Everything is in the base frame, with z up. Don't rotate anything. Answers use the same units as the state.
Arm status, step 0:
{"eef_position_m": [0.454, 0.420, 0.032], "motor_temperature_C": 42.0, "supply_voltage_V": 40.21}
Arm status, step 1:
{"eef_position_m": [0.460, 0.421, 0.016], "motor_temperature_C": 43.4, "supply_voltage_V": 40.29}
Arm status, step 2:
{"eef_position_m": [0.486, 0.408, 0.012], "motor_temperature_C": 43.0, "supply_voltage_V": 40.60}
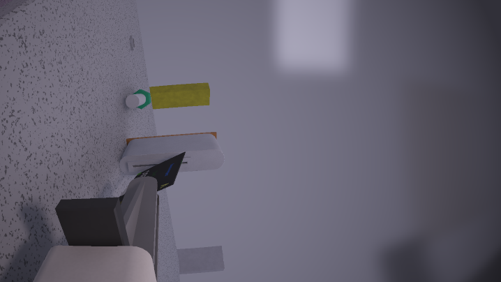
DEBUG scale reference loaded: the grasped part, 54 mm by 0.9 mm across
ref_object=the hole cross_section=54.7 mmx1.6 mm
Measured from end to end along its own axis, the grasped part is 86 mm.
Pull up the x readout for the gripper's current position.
0.486 m
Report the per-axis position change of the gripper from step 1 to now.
[0.026, -0.013, -0.004]
